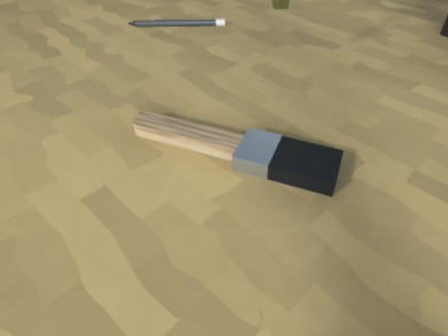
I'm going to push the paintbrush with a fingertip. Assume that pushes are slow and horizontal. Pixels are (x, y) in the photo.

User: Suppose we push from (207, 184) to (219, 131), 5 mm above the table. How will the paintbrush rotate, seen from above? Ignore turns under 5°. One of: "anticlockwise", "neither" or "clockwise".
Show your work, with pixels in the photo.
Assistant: In the photo, it goes mostly up.
The center of mass is at (243, 148).
The push's line passes left of the center of mass.
Pushing up, left of the center of mass, turns it clockwise.
Answer: clockwise
